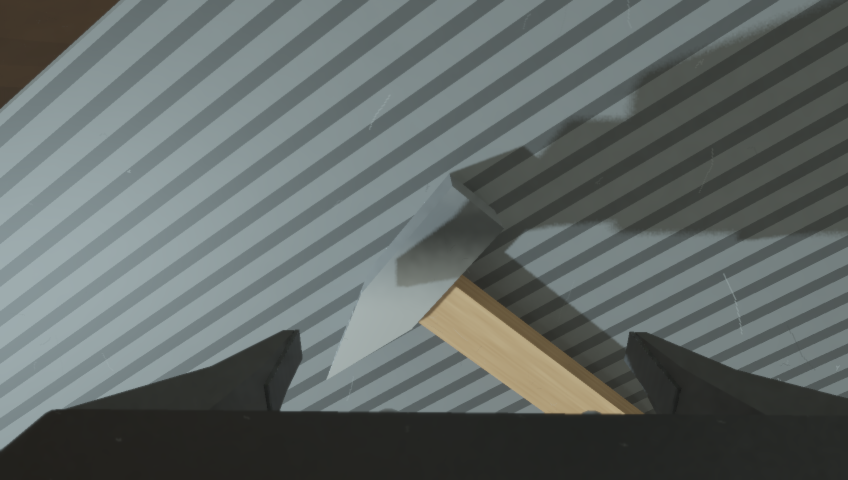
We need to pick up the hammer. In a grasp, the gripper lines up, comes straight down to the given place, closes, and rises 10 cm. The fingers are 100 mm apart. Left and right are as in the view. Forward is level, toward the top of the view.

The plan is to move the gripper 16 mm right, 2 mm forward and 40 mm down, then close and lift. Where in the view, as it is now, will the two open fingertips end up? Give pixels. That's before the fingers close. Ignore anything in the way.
(370, 281) and (623, 282)

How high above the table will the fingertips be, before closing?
10 mm

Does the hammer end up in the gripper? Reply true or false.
false
